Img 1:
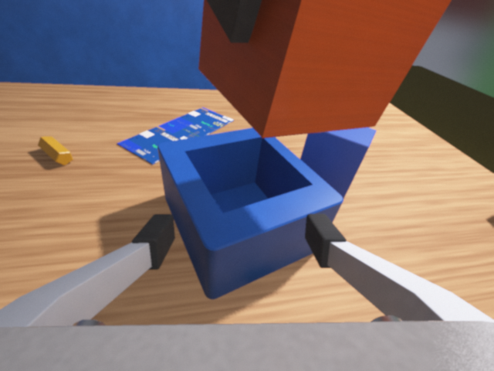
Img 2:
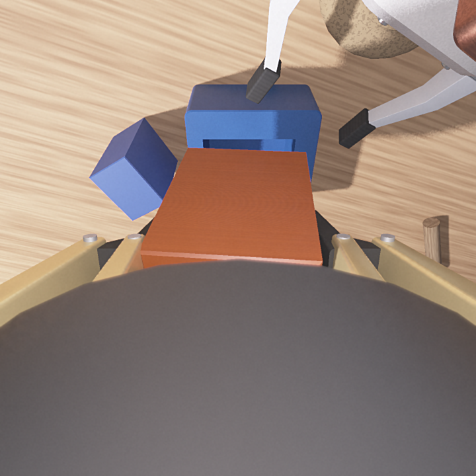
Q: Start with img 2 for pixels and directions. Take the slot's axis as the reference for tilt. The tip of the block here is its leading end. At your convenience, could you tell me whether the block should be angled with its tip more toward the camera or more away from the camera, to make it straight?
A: Toward
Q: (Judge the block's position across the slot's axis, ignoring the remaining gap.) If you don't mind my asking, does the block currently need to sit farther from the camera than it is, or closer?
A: farther
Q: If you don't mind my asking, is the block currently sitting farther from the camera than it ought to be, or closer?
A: closer
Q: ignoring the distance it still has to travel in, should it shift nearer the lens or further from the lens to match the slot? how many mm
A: further from the lens, 19 mm
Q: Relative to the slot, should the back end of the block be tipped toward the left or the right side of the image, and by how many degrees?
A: Toward the right side, 5 degrees
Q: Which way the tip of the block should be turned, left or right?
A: It should be turned to the left.
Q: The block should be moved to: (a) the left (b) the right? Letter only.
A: b
